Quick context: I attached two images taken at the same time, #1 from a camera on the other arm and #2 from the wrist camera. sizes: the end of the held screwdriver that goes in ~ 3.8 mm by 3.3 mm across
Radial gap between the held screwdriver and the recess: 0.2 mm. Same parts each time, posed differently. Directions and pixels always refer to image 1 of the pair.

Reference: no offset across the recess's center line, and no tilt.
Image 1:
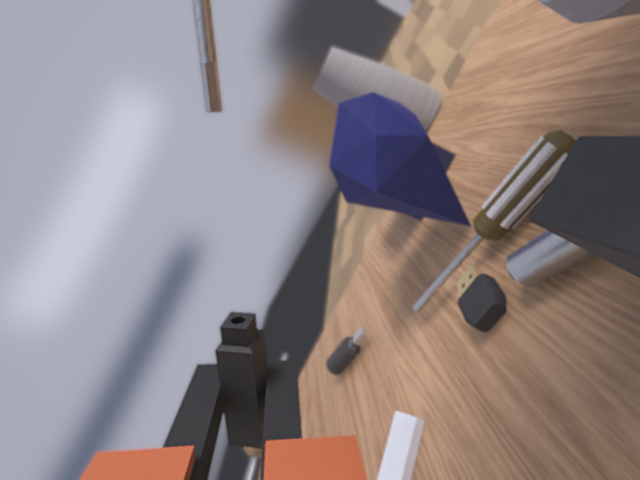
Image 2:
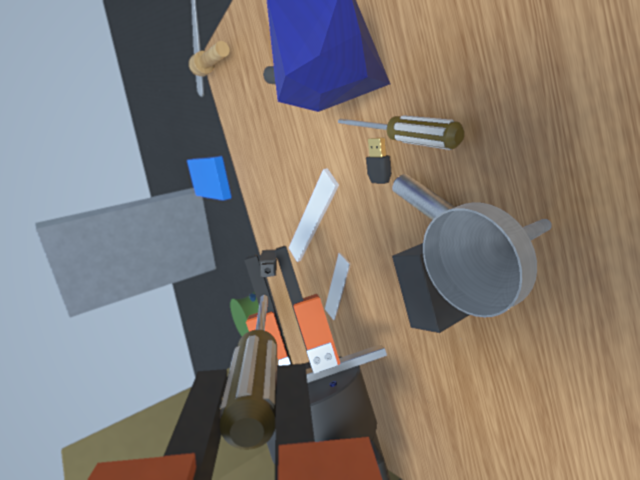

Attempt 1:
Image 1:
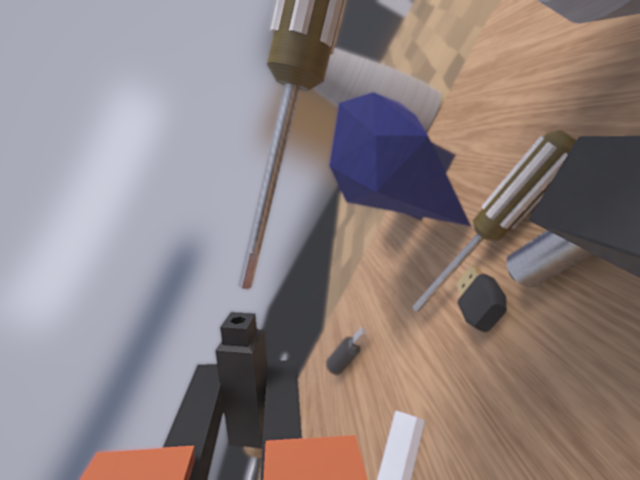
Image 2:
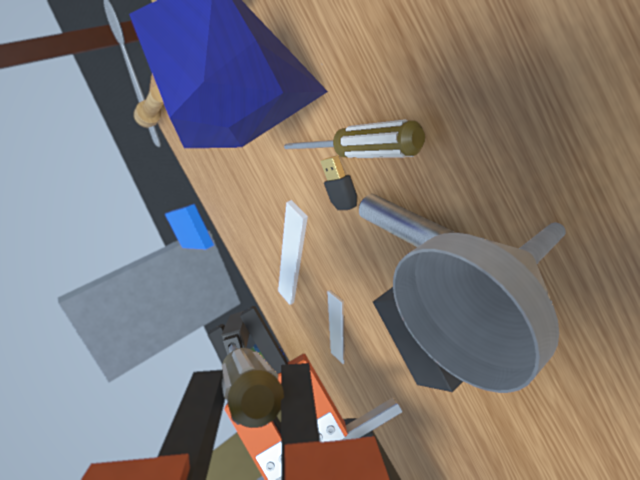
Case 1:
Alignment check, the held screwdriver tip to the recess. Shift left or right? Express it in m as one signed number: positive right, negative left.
-0.003
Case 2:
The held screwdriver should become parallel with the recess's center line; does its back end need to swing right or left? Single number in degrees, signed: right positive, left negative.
-18
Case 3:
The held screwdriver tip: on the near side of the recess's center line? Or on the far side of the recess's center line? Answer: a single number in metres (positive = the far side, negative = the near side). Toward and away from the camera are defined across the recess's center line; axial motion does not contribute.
0.001
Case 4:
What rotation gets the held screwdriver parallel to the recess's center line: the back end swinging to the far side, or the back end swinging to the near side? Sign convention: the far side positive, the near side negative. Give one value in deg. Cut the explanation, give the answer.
-5
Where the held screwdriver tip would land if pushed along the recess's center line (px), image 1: [247, 316]
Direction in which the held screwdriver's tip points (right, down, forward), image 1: [-0.25, 0.95, 0.18]

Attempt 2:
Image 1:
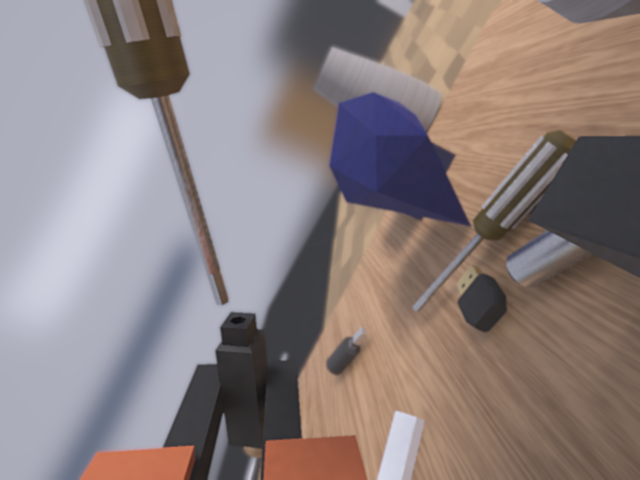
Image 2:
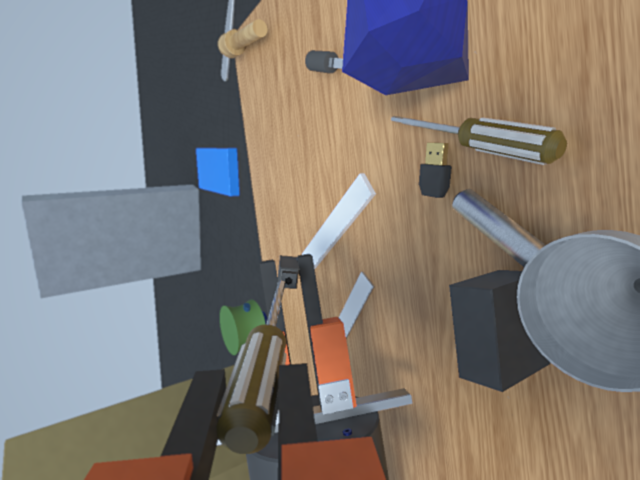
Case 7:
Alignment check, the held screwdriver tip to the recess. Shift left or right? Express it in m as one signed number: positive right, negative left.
0.003
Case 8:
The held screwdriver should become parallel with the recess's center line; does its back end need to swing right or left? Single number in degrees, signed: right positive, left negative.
8
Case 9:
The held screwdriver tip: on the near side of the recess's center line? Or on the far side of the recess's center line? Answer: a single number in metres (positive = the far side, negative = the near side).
0.001
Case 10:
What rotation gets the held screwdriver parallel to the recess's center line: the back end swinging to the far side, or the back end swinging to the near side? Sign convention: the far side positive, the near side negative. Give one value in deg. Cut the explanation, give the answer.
5
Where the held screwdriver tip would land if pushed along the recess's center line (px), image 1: [225, 319]
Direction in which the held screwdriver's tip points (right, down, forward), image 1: [0.14, 0.88, 0.45]

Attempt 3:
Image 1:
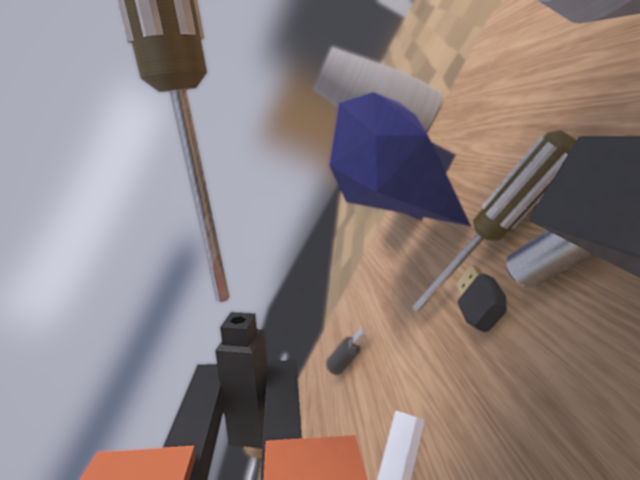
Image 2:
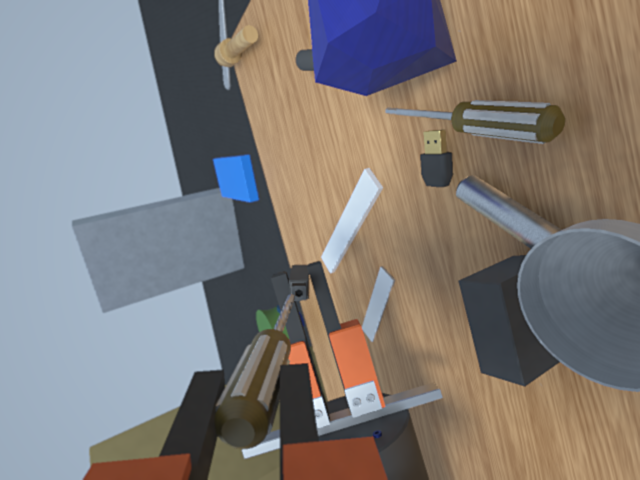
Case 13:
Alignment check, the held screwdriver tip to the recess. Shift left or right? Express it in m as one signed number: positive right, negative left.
0.003
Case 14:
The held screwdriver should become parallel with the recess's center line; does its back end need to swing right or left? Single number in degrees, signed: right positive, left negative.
4
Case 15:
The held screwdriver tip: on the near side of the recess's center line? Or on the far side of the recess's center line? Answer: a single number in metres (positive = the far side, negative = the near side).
0.002
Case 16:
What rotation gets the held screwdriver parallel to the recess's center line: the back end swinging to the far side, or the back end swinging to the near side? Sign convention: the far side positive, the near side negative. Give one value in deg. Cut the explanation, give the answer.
-2
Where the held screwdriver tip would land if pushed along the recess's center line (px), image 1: [225, 318]
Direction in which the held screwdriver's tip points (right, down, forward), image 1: [0.11, 0.94, 0.33]
